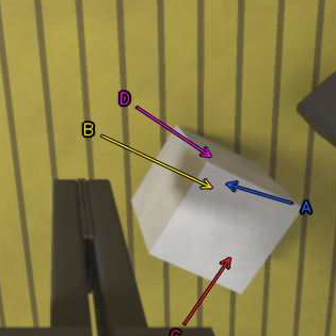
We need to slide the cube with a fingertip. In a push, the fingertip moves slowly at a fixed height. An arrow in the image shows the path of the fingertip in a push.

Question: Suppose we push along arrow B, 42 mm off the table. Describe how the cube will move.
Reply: It slides, and turns clockwise by about 20° (seen from above).
